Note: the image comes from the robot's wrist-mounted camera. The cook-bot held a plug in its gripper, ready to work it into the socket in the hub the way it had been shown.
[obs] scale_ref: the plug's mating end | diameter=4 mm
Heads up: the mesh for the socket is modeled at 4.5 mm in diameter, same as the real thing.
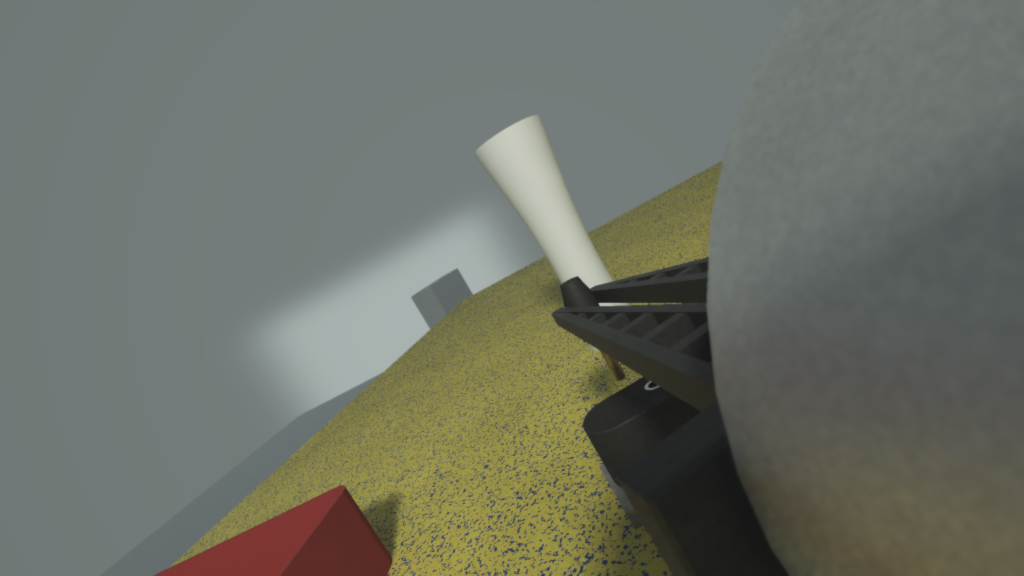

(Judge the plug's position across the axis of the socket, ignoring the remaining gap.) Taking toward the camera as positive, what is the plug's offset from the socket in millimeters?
-11.3 mm
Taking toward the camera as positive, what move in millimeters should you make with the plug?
11.3 mm
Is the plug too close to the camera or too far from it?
Too far
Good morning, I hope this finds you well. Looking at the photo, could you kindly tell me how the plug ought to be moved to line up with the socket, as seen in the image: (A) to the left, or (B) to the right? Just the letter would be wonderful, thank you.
B
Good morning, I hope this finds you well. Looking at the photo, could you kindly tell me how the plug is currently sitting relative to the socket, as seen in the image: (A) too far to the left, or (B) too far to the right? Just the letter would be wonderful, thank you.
A
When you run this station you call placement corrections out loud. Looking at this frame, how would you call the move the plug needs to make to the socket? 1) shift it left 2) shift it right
2
